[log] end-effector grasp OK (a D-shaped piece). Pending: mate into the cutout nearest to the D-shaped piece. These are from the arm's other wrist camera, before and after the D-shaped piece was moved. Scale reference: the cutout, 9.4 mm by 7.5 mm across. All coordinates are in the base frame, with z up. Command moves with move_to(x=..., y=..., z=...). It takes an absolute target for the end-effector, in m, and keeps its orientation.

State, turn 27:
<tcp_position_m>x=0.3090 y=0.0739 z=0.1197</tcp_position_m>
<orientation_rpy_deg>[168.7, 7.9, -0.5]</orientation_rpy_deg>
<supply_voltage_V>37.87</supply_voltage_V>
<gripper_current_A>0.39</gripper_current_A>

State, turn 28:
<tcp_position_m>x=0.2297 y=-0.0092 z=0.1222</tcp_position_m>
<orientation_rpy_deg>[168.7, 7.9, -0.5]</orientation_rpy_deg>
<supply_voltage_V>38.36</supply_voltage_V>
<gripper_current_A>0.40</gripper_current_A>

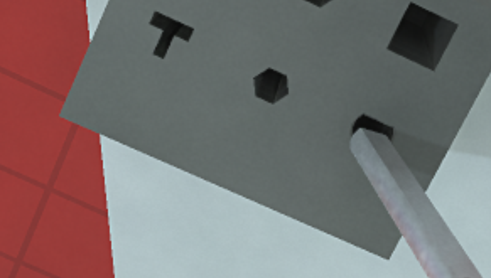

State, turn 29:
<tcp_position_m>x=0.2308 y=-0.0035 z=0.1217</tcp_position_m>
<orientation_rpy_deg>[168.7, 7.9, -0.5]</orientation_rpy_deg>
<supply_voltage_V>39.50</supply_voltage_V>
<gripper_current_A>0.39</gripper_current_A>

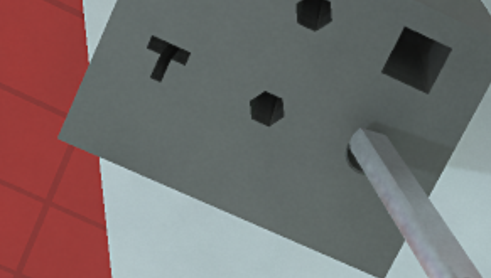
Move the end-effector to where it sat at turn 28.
move_to(x=0.2297, y=-0.0092, z=0.1222)

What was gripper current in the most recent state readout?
0.39 A

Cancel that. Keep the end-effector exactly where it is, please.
move_to(x=0.2308, y=-0.0035, z=0.1217)
